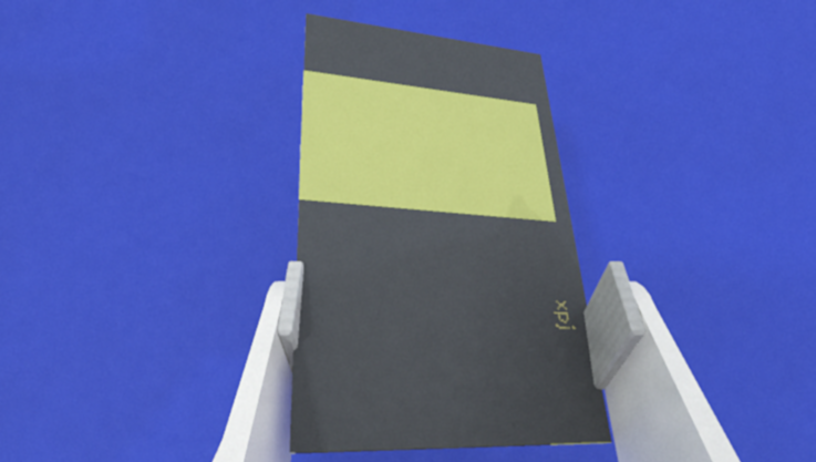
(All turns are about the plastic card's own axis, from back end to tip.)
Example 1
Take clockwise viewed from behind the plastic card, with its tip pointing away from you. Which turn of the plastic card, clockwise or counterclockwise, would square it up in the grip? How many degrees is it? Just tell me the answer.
Counterclockwise, 14 degrees

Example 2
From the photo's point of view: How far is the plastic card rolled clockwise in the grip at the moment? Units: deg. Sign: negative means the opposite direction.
14
